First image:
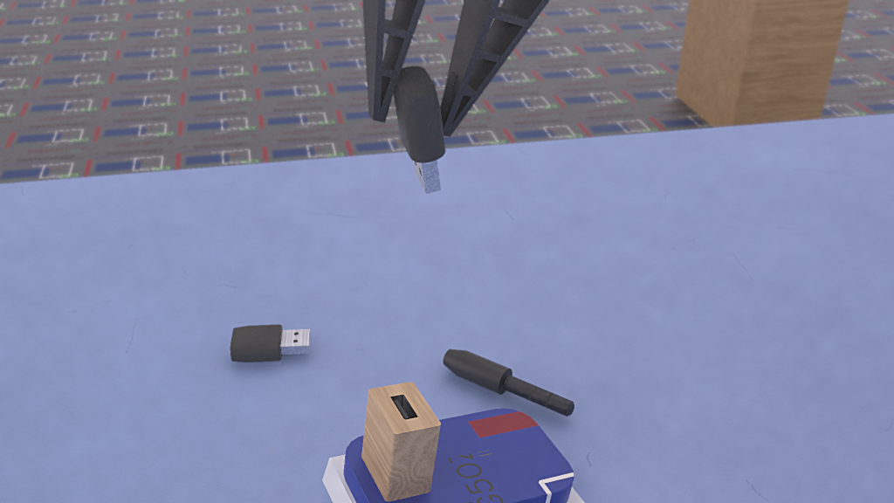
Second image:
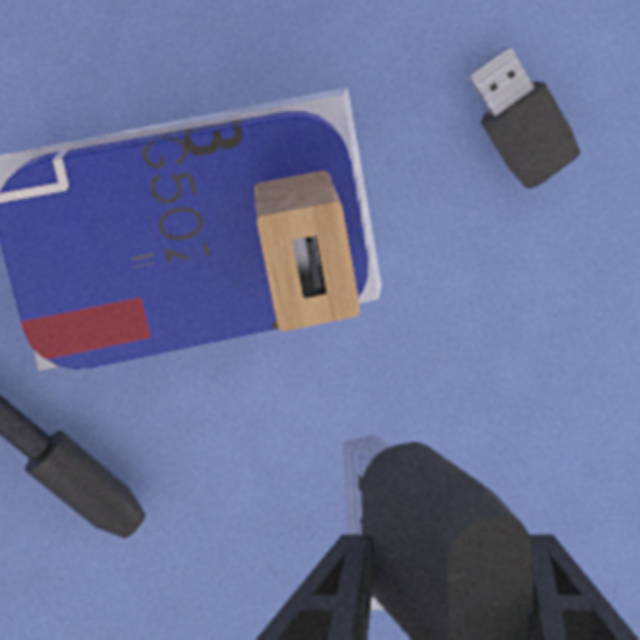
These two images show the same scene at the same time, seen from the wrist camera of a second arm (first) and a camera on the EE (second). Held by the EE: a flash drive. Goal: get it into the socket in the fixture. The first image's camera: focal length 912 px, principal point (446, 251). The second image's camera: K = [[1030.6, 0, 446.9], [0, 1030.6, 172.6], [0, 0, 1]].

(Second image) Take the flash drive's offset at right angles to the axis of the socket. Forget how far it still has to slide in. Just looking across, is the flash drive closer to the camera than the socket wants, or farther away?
farther away

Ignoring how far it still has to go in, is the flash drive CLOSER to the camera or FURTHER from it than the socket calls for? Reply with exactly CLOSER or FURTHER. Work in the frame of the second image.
FURTHER

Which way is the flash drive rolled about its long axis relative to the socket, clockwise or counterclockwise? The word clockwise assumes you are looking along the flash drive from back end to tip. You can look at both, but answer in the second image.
Clockwise

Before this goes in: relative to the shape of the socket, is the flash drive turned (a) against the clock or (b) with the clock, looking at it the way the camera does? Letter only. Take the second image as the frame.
b

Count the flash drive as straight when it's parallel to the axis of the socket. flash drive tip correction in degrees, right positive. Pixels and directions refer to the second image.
17

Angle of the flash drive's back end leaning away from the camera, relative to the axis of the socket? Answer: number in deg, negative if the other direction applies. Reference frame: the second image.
-4

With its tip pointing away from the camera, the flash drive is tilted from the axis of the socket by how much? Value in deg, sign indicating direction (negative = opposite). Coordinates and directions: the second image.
4
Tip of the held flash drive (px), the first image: (427, 181)
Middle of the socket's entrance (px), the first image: (404, 406)
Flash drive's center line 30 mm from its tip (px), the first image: (414, 88)
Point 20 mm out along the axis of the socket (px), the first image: (410, 355)
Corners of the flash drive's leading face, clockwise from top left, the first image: (414, 172), (429, 168), (441, 190), (426, 194)
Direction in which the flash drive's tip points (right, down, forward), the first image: [0.10, 0.77, 0.63]
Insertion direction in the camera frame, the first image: [-0.13, 0.88, 0.46]
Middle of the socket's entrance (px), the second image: (309, 267)
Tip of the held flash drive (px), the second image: (361, 484)
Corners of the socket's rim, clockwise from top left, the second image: (291, 239), (316, 234), (327, 294), (303, 299)
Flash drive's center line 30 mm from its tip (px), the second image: (480, 592)
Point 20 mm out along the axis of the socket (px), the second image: (318, 302)
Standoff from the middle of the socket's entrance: 78 mm
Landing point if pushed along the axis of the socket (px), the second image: (313, 281)
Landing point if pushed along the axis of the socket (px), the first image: (400, 401)
